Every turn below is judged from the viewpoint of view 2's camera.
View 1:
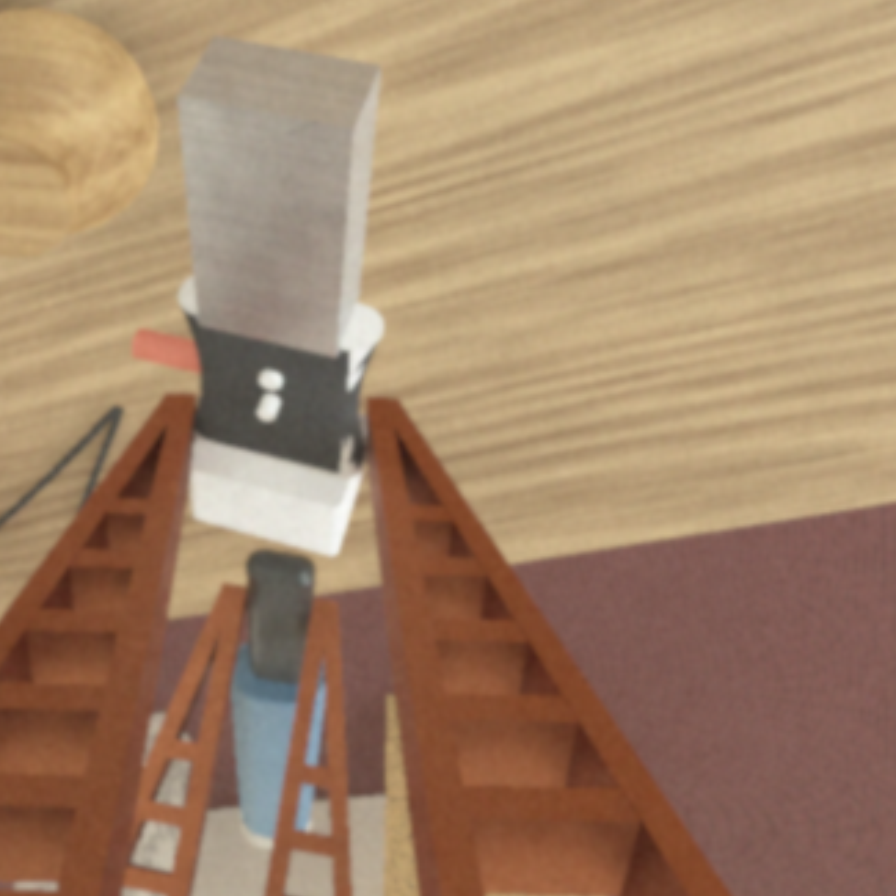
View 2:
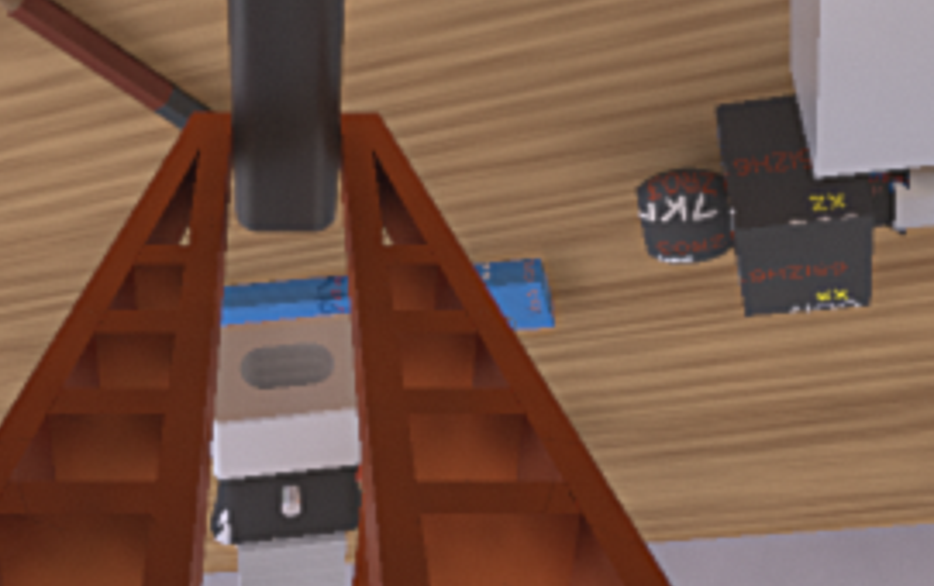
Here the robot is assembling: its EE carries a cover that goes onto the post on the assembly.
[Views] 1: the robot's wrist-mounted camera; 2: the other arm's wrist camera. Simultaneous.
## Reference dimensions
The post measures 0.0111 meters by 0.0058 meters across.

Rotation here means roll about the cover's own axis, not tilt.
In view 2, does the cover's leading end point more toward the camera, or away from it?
Toward
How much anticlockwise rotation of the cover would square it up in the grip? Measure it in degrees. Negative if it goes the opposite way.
-16.1
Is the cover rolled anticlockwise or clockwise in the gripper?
Anticlockwise
